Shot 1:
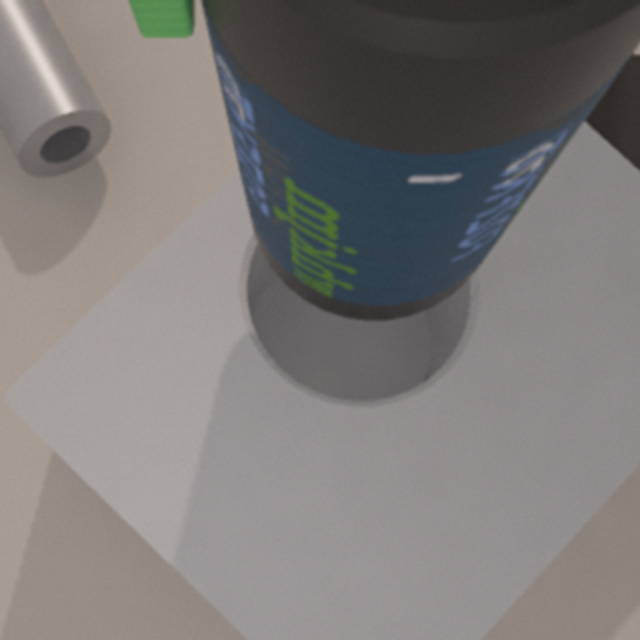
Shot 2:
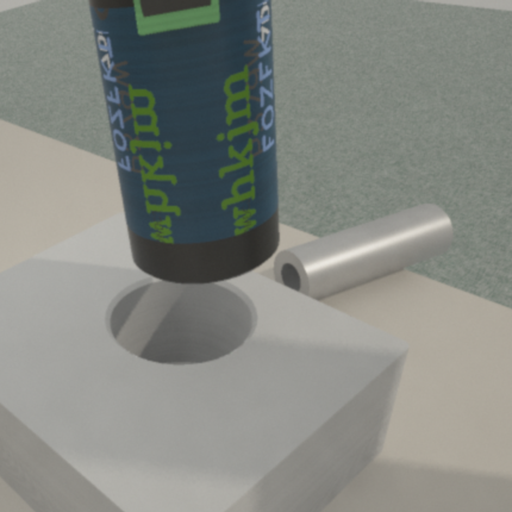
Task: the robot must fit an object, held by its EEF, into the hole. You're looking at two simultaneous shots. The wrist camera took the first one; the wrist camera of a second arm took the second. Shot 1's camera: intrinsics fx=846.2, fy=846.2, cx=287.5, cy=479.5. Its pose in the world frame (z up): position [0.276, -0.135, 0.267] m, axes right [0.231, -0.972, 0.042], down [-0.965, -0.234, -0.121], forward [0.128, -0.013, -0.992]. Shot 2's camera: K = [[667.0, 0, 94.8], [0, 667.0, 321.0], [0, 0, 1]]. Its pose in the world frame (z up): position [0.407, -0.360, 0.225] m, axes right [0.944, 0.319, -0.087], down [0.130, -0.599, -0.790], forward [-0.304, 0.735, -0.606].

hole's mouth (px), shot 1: (360, 288)
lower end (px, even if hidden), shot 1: (374, 198)
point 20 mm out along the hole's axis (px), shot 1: (371, 258)
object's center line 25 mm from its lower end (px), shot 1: (383, 152)
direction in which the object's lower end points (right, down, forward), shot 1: [0.03, 0.02, 1.00]
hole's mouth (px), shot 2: (180, 314)
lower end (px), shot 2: (204, 249)
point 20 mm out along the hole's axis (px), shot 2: (179, 274)
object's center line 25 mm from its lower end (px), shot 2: (198, 188)
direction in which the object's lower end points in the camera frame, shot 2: [0.18, 0.83, 0.53]
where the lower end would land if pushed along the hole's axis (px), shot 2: (203, 313)
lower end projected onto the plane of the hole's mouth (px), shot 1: (357, 252)
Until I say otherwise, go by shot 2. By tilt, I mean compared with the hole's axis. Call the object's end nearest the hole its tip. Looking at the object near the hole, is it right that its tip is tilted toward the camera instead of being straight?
Yes
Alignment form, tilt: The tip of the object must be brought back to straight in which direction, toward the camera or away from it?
The tip must be brought back 4° away from the camera.
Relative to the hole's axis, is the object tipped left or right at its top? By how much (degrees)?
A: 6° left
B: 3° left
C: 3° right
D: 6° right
A
